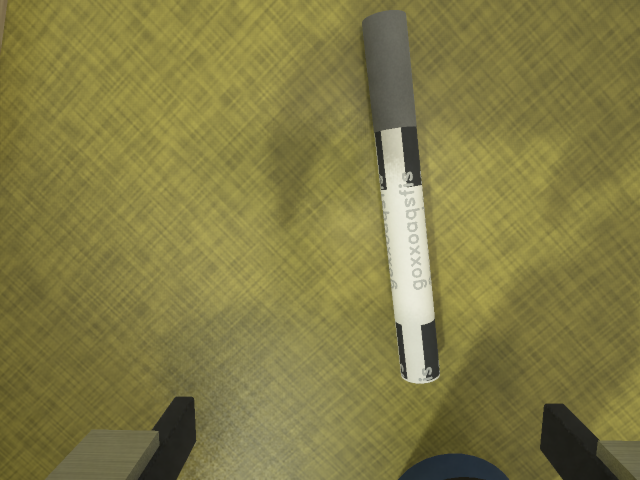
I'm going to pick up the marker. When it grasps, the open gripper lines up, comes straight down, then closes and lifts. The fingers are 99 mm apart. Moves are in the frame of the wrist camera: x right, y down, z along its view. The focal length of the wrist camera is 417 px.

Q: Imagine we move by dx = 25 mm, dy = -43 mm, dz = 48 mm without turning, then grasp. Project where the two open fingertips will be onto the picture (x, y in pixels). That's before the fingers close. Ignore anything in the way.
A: [293, 262] and [539, 265]

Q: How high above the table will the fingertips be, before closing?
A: 6 mm

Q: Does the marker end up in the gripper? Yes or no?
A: Yes

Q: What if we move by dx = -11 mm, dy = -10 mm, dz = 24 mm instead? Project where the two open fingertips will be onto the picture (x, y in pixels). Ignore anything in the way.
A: [184, 359] and [469, 364]

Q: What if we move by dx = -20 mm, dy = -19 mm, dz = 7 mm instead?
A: [137, 345] and [460, 350]

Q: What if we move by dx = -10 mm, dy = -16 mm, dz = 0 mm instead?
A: [162, 364] and [504, 369]

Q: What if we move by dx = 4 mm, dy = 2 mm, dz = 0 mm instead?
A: [210, 425] and [553, 432]

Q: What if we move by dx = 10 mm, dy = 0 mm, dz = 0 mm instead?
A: [230, 417] and [573, 424]

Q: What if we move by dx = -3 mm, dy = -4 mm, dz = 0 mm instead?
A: [186, 403] and [528, 410]

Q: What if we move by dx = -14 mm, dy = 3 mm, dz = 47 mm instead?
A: [197, 375] and [442, 379]
